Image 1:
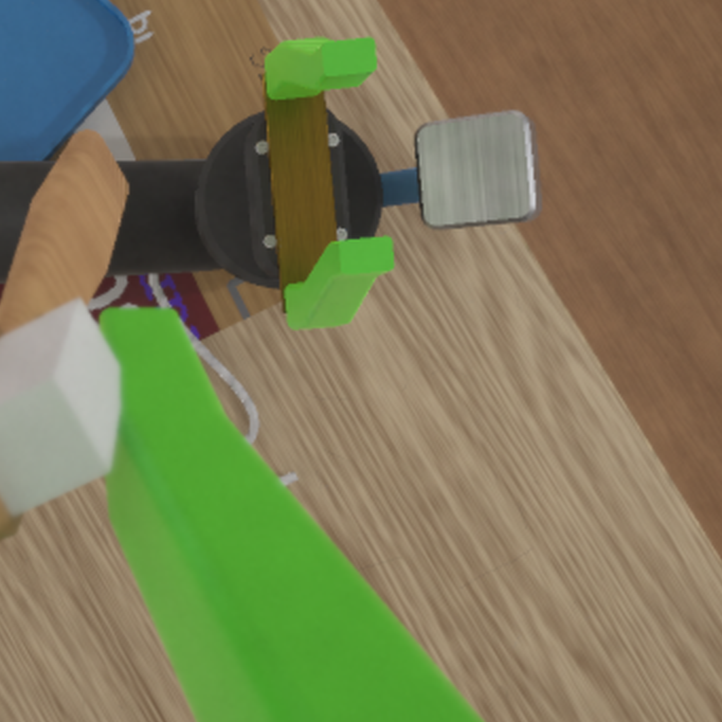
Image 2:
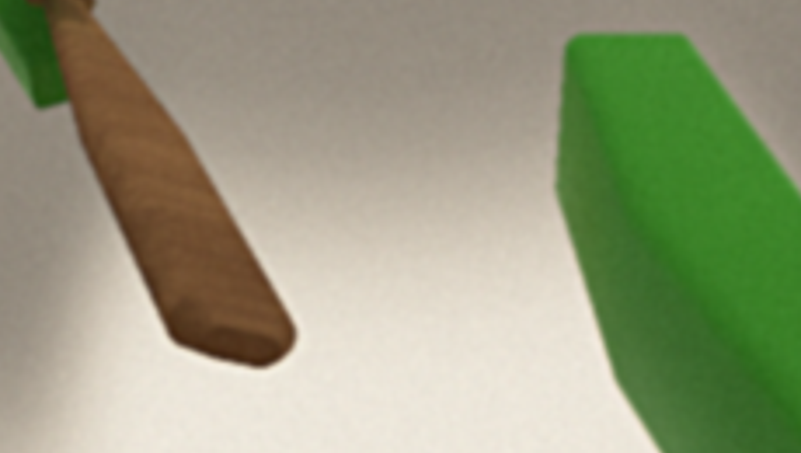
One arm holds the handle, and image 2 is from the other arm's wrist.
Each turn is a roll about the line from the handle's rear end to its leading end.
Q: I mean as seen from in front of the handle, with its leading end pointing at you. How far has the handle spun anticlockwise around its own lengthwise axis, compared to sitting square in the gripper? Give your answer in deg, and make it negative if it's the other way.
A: -30
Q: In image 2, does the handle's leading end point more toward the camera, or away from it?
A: Toward
